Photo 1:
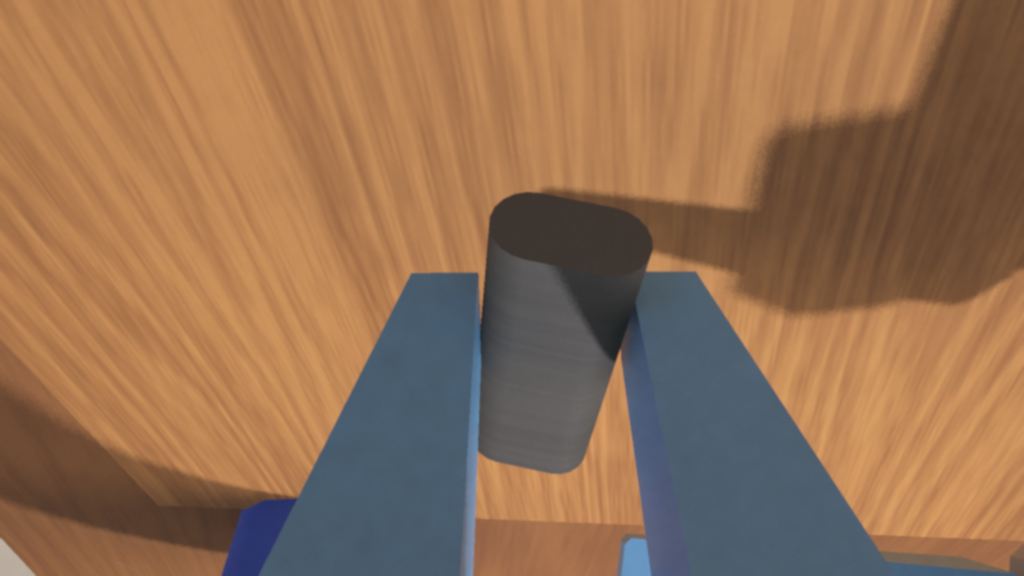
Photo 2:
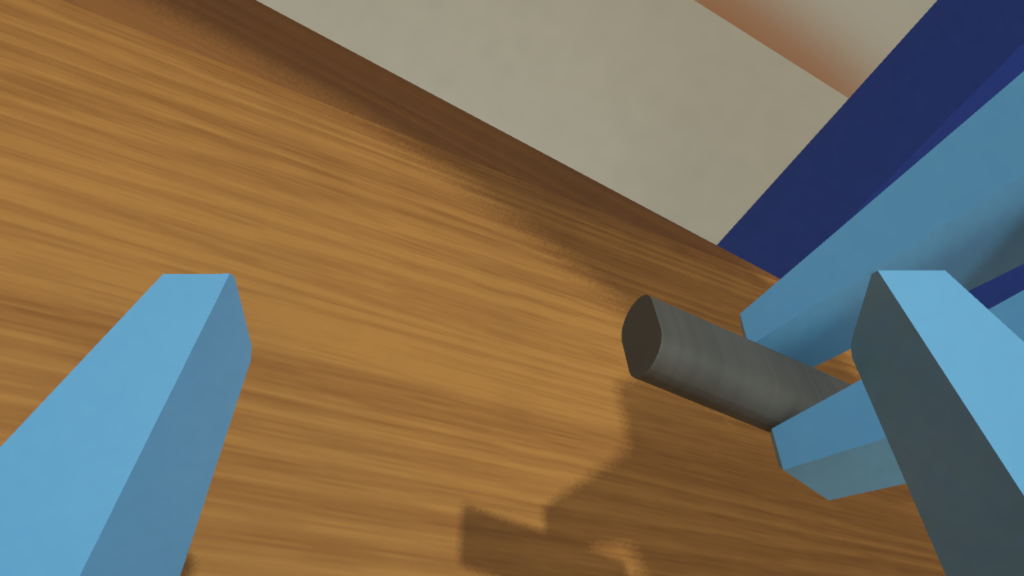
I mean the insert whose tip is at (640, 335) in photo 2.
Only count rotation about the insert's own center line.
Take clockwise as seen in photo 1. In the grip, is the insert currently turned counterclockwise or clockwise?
clockwise
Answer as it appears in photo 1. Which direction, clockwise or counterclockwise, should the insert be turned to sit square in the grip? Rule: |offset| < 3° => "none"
counterclockwise
